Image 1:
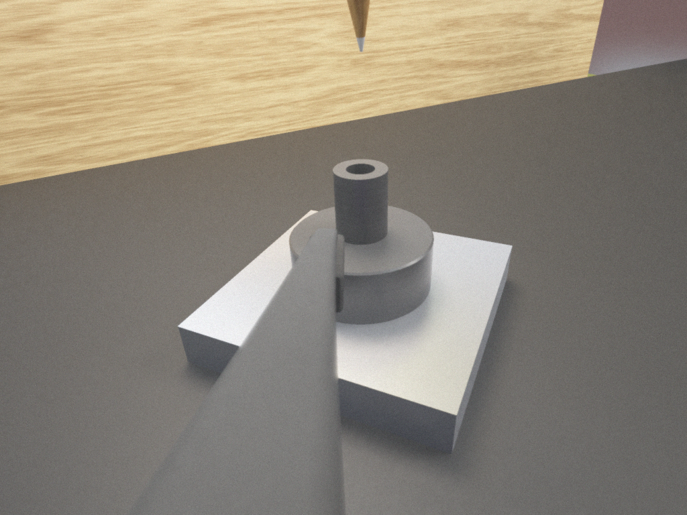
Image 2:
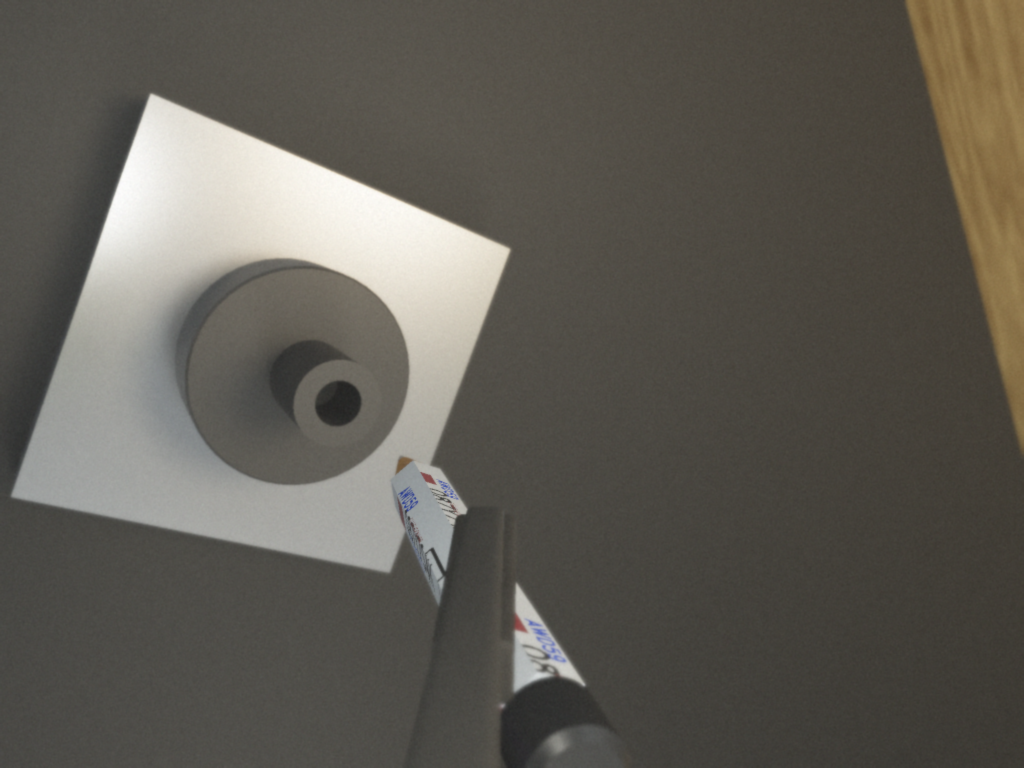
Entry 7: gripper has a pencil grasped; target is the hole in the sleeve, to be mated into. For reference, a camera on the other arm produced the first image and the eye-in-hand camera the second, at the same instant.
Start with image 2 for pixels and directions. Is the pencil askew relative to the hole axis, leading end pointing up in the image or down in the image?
down

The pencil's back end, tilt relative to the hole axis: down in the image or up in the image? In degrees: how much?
2 deg up

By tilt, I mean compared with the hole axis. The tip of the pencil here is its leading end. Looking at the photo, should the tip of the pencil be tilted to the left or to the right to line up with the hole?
To the left.

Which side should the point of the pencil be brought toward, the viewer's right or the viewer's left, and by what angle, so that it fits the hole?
The viewer's left, 11°

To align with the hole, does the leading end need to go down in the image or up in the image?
up

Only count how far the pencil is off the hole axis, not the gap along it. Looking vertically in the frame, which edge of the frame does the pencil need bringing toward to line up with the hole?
The top edge
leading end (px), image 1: (361, 51)
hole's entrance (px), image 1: (360, 168)
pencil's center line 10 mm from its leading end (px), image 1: (359, 19)
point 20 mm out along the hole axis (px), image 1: (359, 116)
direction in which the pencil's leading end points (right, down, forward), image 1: [0.08, 0.74, 0.67]
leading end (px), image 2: (401, 457)
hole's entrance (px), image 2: (338, 403)
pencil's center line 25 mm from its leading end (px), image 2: (423, 497)
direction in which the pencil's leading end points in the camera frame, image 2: [-0.27, -0.19, 0.94]
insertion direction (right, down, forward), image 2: [-0.44, -0.21, 0.87]
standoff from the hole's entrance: 41.6 mm
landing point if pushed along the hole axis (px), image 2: (343, 407)
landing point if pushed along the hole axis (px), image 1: (363, 167)

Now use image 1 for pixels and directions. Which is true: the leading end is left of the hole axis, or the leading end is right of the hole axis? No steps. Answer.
right

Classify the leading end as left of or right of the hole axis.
right

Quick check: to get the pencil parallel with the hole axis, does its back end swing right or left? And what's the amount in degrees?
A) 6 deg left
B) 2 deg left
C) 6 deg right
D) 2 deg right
D

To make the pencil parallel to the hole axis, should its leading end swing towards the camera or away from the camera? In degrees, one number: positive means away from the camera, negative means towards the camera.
-11
